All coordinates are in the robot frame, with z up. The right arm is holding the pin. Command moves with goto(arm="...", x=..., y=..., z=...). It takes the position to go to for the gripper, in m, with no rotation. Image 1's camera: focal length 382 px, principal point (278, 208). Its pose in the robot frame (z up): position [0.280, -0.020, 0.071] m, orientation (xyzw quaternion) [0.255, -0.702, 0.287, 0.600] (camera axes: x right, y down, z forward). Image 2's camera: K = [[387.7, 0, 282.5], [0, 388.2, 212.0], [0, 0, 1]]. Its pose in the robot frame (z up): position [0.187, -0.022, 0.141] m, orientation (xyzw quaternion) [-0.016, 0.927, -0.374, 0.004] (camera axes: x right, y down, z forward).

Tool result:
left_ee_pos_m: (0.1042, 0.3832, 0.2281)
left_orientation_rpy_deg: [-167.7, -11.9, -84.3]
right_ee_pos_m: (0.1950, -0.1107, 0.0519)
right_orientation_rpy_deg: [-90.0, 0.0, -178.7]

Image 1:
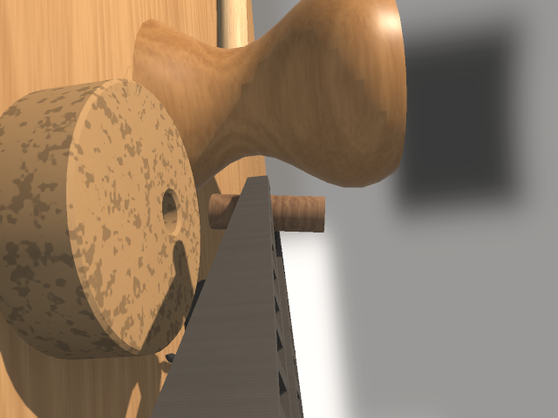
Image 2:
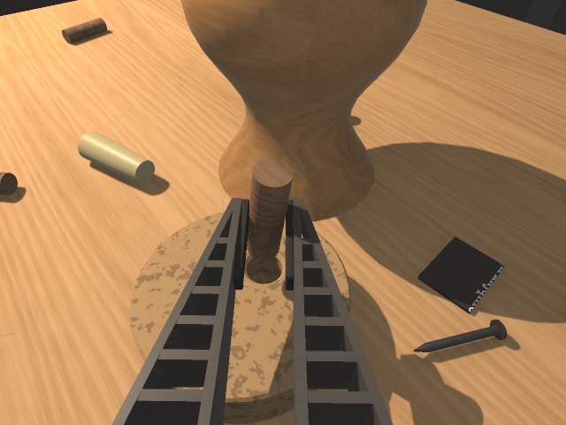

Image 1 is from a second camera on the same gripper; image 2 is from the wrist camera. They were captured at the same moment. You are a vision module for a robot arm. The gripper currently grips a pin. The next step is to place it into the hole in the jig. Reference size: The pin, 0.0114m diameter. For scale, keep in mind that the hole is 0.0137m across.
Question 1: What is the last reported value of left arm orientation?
[-167.7, -11.9, -84.3]
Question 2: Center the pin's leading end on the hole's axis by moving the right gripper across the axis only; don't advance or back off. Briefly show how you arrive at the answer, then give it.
Now at (0.1950, -0.1107, 0.0519)
Move by (0.0000, -0.0014, 0.0000)
x: 0.1950 + 0.0000 = 0.1950
y: -0.1107 - 0.0014 = -0.1121
z: 0.0519 + 0.0000 = 0.0519
Answer: goto(arm="right", x=0.1950, y=-0.1121, z=0.0519)
